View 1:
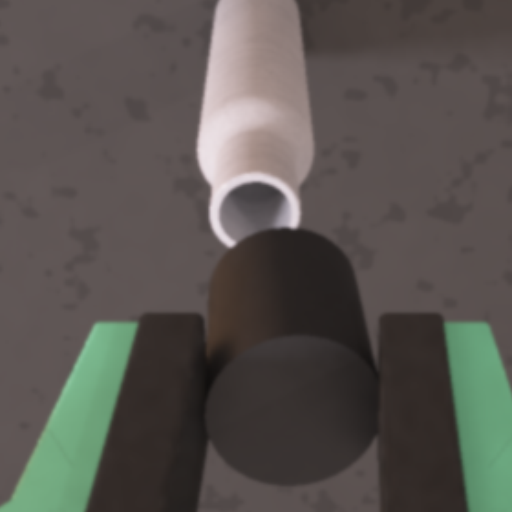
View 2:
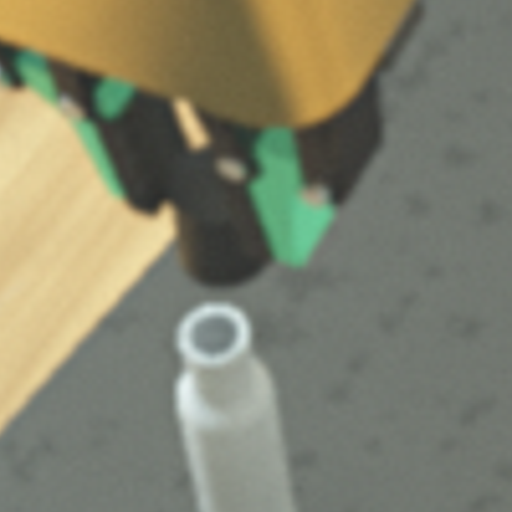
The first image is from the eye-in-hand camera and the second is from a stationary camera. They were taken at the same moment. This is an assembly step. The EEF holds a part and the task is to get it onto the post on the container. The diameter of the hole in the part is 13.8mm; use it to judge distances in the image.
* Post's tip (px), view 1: (255, 214)
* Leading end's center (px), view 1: (283, 292)
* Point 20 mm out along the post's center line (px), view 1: (254, 295)
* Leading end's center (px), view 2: (225, 250)
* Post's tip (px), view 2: (214, 334)
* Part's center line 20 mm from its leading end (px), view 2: (216, 185)
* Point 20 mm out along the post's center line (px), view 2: (202, 273)
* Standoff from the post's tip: 24.9 mm
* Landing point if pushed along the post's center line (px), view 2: (238, 327)
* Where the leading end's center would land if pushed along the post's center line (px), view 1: (279, 192)

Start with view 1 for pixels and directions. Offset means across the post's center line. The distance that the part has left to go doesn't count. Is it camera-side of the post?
Yes.

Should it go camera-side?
No.
